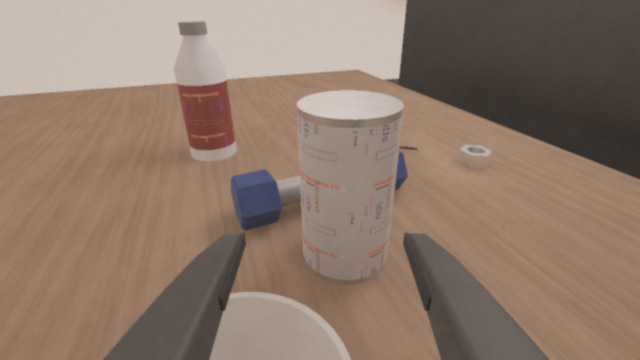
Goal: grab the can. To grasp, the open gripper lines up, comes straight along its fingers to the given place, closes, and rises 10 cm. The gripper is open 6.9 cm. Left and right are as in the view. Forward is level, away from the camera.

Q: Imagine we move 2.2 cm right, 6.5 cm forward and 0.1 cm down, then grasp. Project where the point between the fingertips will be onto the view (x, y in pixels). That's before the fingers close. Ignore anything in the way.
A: (358, 173)

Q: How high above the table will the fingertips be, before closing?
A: 8.5 cm

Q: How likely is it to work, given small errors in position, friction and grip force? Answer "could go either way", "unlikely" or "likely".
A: unlikely

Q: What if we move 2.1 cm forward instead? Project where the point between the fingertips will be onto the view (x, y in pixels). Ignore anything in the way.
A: (323, 211)

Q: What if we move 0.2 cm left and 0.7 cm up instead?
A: (320, 225)

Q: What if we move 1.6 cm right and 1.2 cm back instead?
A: (363, 256)
